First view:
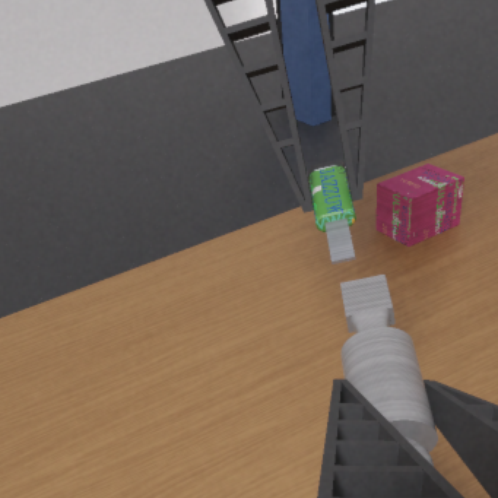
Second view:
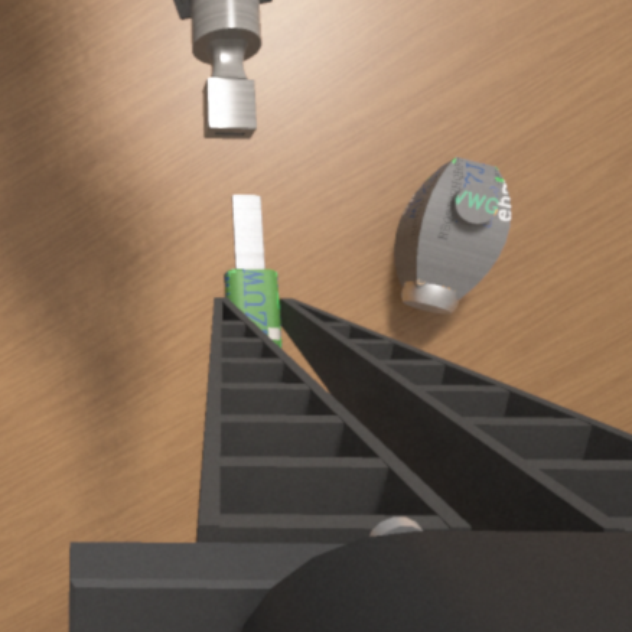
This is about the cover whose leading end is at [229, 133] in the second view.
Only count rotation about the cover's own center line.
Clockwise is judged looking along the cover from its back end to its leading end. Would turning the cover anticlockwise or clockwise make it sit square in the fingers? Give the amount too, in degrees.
18° clockwise

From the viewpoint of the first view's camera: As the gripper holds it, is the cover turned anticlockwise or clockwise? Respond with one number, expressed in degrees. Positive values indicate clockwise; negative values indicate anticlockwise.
-18
